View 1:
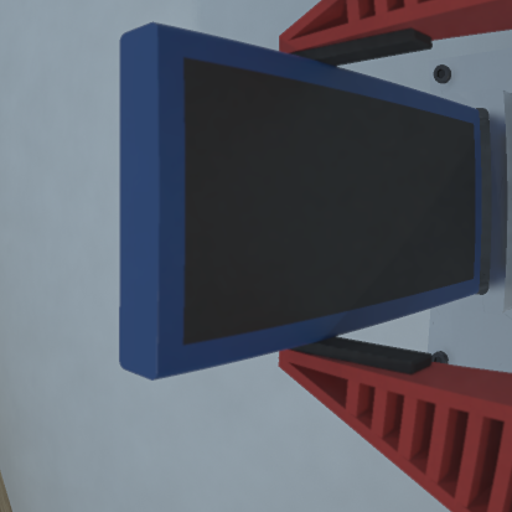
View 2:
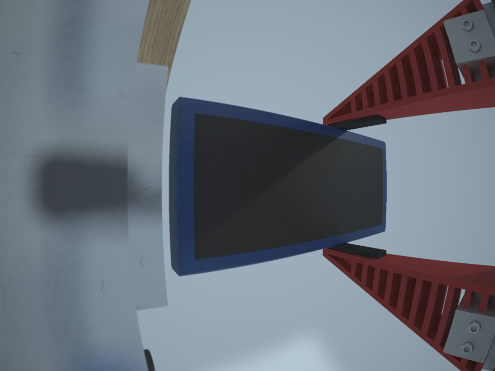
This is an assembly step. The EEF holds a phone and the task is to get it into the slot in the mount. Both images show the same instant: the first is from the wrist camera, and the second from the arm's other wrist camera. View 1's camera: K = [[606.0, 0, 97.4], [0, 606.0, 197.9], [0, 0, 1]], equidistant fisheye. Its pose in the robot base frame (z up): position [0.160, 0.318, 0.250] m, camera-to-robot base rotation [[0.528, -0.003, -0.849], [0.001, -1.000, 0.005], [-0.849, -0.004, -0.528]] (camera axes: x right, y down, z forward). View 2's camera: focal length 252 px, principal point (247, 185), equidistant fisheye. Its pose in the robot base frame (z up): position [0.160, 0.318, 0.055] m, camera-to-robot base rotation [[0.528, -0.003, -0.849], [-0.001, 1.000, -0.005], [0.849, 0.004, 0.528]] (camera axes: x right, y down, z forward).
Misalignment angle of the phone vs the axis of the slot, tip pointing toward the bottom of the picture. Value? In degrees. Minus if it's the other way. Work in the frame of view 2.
0
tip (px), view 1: (466, 201)
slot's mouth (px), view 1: (473, 201)
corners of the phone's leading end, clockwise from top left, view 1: (449, 110), (479, 108), (478, 294), (449, 291)
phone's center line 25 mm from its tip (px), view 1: (430, 201)
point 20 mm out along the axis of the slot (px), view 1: (447, 201)
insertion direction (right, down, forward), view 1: [0.85, 0.00, 0.53]
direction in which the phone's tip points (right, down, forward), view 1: [0.85, 0.00, 0.53]
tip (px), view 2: (172, 186)
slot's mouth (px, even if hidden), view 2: (153, 186)
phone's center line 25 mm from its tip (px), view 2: (242, 186)
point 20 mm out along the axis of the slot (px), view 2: (214, 186)
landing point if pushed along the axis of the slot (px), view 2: (153, 186)
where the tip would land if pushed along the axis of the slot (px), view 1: (473, 201)
